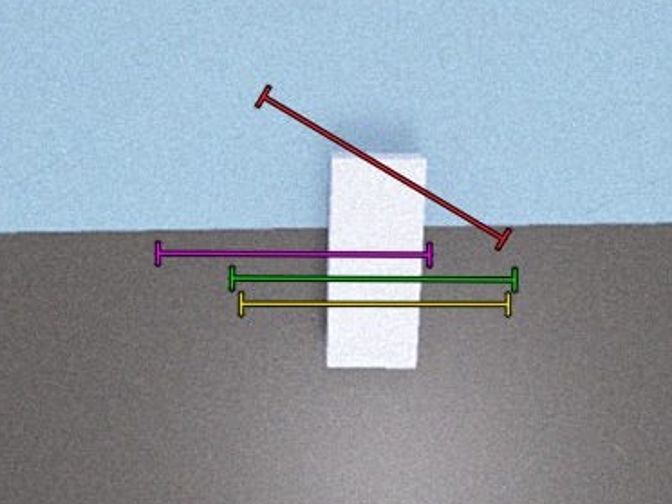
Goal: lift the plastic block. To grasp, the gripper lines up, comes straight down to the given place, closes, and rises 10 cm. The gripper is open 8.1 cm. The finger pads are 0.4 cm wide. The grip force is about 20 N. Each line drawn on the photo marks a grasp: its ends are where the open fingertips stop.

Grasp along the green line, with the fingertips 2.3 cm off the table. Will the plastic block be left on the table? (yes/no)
yes
